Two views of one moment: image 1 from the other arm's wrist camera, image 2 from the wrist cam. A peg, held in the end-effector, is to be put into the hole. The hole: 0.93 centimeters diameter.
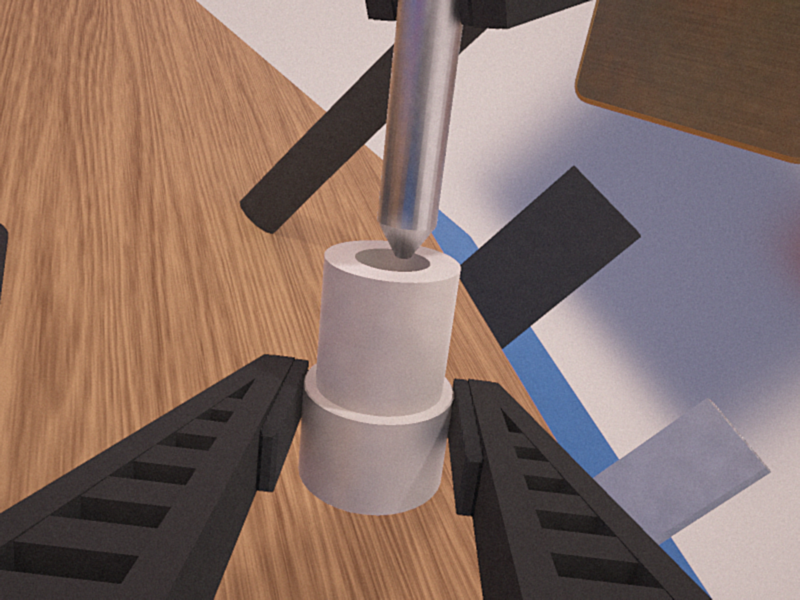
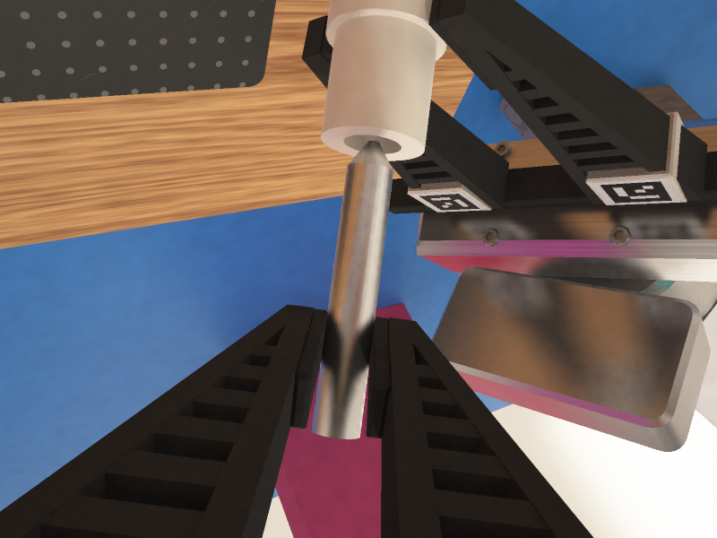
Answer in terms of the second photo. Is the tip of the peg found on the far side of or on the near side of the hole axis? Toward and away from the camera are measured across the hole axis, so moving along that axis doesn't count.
Near side
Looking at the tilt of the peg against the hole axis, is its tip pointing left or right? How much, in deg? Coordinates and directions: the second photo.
0.0°
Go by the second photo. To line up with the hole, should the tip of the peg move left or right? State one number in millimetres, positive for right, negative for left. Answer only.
-0.1
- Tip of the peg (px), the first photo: [402, 256]
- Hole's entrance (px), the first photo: [392, 259]
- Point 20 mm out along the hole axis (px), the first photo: [411, 89]
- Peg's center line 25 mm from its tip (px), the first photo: [427, 41]
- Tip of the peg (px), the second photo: [373, 142]
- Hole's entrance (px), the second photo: [372, 144]
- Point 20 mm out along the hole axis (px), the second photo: [356, 268]
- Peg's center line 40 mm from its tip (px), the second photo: [340, 399]
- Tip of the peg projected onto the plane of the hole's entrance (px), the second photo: [373, 141]
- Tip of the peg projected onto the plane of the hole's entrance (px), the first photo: [402, 257]
